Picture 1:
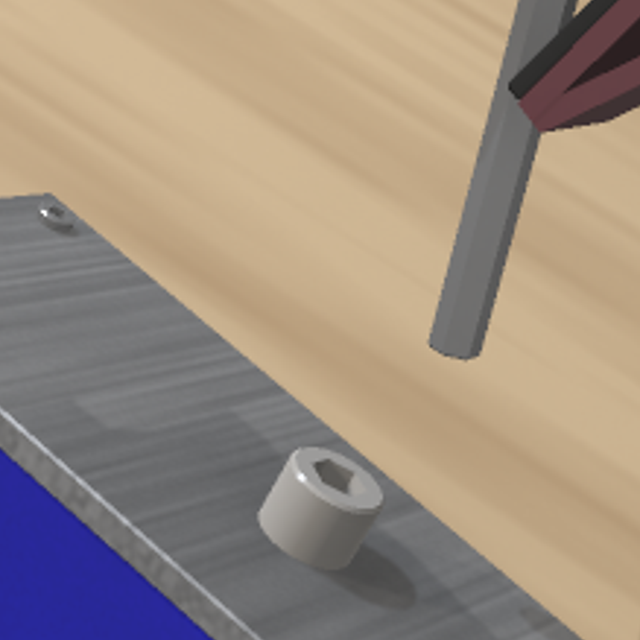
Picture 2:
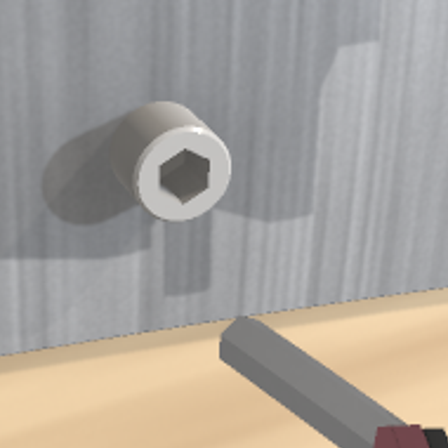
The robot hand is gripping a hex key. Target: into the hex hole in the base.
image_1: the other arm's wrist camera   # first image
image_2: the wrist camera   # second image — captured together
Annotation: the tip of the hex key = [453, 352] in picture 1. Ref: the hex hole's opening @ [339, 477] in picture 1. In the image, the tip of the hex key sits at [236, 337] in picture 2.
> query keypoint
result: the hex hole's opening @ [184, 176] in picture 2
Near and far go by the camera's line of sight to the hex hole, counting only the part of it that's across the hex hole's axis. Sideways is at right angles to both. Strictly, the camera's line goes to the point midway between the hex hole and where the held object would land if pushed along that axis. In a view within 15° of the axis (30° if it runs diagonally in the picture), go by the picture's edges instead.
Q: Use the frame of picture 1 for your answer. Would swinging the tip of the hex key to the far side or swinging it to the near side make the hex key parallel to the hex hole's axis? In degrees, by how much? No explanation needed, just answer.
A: 7 degrees to the far side
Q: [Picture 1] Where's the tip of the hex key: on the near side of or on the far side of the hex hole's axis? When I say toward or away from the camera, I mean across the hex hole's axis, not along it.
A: Far side
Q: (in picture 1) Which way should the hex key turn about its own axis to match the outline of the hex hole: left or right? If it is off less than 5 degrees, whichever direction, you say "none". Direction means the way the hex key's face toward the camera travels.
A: none
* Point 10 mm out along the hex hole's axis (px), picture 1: [387, 395]
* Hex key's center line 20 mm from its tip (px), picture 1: [507, 150]
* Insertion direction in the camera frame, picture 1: [-0.43, 0.71, 0.56]
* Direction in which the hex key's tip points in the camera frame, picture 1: [-0.21, 0.87, 0.45]
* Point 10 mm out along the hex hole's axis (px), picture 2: [224, 220]
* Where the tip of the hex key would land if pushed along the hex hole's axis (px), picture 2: [186, 273]
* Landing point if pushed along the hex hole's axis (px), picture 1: [391, 456]
